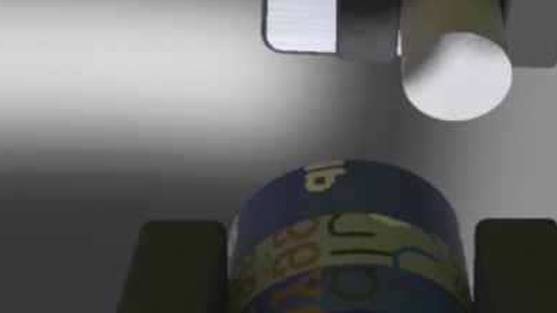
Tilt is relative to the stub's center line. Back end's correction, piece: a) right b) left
b
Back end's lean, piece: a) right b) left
a
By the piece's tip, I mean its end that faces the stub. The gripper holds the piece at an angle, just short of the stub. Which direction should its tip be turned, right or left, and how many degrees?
Right, 2.3 degrees
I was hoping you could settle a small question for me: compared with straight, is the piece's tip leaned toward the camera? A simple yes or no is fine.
Yes
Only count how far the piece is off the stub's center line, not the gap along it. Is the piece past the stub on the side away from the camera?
No
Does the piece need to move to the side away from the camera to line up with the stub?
Yes
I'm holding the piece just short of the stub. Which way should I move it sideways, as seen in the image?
Right.
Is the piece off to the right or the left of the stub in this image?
The left
